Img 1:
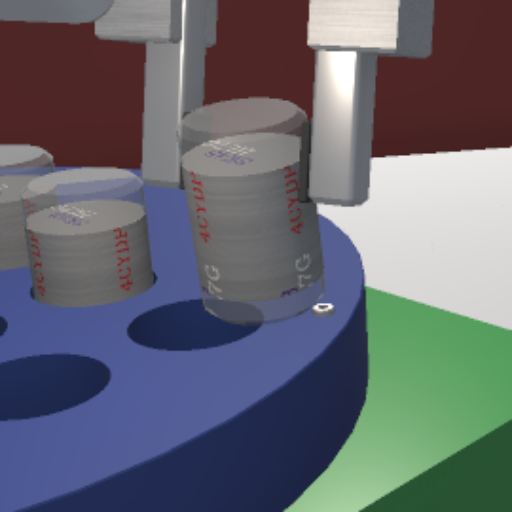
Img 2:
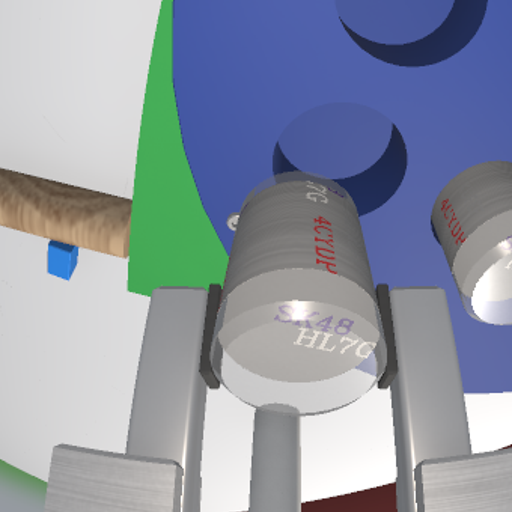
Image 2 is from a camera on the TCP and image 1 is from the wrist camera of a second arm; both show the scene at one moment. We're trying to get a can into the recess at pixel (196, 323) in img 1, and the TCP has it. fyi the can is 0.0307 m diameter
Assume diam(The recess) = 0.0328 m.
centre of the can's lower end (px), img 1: (265, 300)
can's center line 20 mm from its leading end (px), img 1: (255, 227)
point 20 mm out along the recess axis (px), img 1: (188, 245)
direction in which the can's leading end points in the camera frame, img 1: [0.06, 0.92, 0.39]
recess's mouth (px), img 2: (340, 165)
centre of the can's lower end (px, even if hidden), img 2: (298, 221)
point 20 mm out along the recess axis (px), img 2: (348, 215)
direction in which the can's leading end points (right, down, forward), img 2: [0.00, -0.56, 0.83]
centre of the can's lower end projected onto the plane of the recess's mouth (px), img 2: (298, 218)
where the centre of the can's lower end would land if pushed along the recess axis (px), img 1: (266, 305)
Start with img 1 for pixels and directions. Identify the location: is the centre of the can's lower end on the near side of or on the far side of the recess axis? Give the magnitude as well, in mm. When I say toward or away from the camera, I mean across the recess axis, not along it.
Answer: 7.4 mm to the far side
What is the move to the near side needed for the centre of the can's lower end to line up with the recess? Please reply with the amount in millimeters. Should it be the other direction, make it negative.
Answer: 7.4
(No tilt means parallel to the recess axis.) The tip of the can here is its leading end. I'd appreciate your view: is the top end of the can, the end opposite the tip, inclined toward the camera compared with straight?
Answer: Yes
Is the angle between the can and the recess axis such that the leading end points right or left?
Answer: right
